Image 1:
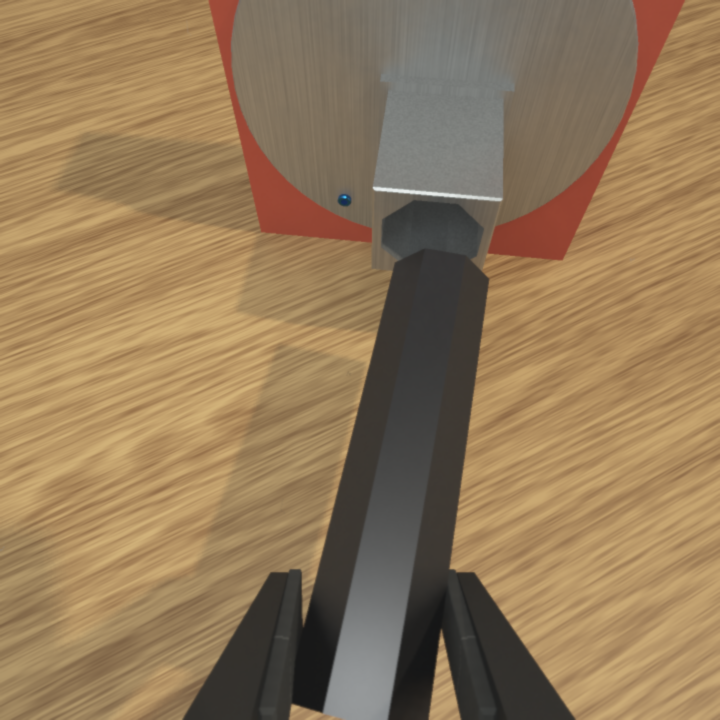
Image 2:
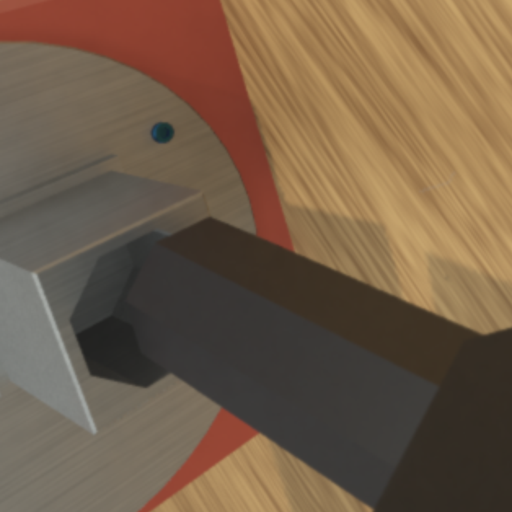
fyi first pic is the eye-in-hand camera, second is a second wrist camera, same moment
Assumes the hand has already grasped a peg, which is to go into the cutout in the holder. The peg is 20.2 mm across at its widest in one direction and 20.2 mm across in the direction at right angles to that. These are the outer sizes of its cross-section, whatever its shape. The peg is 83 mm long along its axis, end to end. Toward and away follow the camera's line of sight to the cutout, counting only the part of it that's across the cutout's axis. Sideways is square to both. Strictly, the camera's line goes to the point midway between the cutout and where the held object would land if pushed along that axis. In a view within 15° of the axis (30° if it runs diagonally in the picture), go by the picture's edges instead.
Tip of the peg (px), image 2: [199, 291]
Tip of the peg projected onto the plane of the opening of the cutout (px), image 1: [441, 250]

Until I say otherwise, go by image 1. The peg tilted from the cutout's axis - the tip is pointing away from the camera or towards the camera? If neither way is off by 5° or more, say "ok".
ok
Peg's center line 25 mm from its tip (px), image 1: [420, 381]
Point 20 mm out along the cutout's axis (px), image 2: [223, 337]

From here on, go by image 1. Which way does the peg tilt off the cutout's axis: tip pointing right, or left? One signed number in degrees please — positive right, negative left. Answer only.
5
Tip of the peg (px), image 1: [439, 283]
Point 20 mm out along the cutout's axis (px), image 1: [424, 312]
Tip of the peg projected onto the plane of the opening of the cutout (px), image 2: [167, 279]
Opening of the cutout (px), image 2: [151, 308]

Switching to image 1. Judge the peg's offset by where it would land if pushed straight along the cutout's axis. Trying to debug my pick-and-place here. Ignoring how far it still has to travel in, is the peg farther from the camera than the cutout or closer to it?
Farther

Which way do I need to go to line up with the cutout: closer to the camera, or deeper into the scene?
Closer to the camera.
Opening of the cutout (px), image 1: [430, 238]
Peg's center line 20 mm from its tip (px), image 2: [279, 334]
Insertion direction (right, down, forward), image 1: [0.13, -0.86, 0.49]

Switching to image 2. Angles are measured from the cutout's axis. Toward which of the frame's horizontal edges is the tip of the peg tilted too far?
Toward the top edge

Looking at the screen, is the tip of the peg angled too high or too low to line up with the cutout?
Too high
